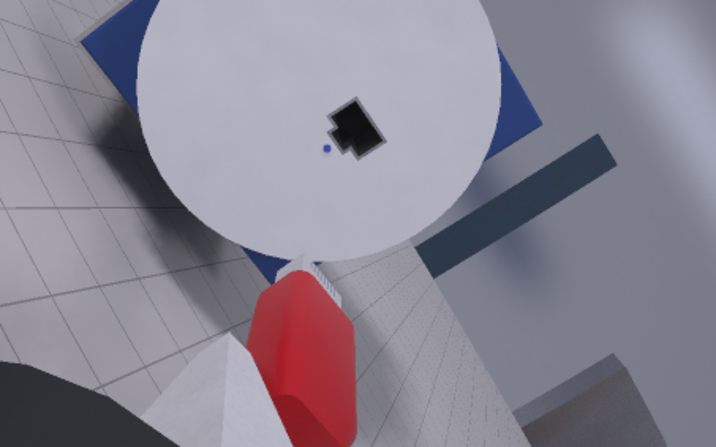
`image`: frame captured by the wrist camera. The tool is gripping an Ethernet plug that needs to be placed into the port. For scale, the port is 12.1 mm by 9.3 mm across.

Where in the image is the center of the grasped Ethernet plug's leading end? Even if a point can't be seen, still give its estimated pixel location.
(309, 283)
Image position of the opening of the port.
(357, 128)
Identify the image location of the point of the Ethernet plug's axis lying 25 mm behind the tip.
(303, 342)
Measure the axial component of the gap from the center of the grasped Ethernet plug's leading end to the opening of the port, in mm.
45.1 mm
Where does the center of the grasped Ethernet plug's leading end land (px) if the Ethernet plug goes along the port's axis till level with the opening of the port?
(304, 198)
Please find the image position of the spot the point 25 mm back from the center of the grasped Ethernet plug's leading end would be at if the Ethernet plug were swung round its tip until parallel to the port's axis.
(313, 354)
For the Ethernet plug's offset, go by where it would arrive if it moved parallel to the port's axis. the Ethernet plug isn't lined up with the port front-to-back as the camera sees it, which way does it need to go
forward, toward the camera
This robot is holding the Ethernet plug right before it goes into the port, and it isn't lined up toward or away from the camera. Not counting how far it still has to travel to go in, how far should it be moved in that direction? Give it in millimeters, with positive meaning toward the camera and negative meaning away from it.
+15.3 mm
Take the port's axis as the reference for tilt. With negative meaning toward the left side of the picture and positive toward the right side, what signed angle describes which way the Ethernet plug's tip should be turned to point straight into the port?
-3.1°
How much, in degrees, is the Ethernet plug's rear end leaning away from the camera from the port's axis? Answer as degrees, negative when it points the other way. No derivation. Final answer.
-5.5
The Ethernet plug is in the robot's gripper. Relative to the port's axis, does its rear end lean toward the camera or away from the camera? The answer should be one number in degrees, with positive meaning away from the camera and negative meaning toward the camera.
-5.5
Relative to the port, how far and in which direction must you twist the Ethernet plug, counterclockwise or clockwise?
Twist it 3.7° clockwise.
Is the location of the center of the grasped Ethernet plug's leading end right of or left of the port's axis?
left
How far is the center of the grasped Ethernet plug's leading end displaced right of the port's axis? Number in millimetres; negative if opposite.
-15.4
